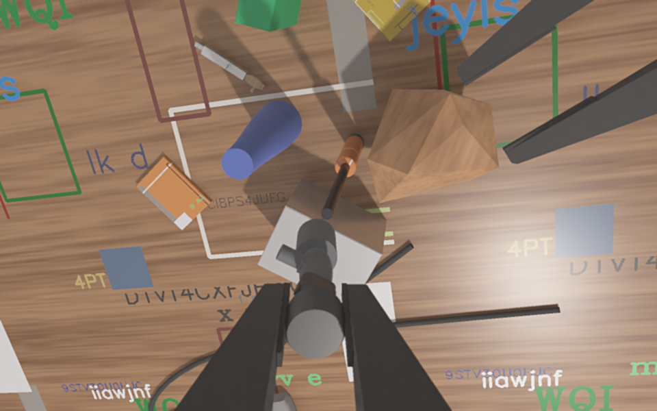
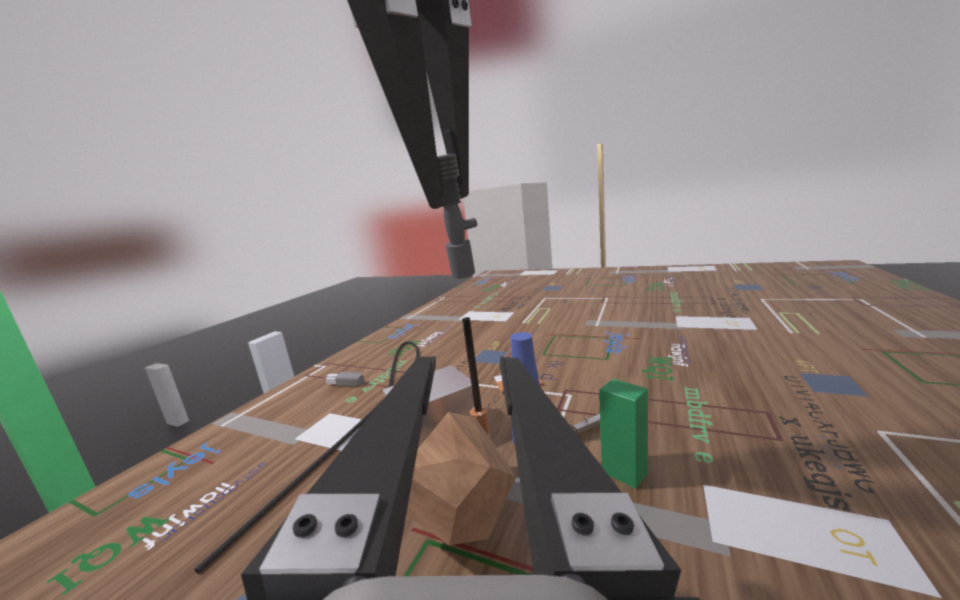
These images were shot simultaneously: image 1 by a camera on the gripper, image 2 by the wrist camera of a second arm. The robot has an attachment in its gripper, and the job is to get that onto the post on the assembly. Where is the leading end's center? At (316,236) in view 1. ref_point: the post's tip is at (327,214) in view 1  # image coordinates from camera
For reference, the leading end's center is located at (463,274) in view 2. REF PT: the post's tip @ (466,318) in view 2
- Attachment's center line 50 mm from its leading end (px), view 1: (315,297)

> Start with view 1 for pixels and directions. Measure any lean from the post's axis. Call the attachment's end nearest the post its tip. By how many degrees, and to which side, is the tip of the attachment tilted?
7.7° to the left
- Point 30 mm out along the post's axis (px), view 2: (460,274)
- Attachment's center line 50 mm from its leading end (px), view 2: (448,193)

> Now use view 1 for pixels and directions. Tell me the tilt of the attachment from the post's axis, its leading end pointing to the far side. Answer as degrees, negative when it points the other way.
6.7
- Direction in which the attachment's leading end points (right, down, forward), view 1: [-0.03, -0.31, 0.95]
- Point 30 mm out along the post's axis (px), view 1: (315,243)

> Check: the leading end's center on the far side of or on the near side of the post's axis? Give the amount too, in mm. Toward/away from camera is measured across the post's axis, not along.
Near side, 3 mm

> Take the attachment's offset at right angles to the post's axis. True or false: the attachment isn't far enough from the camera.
True
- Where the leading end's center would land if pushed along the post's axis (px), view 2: (469,318)
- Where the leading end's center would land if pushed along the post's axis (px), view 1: (327,207)

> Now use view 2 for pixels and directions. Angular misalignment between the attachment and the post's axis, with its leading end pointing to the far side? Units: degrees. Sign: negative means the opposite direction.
9.8

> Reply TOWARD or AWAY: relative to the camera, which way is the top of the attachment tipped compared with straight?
TOWARD
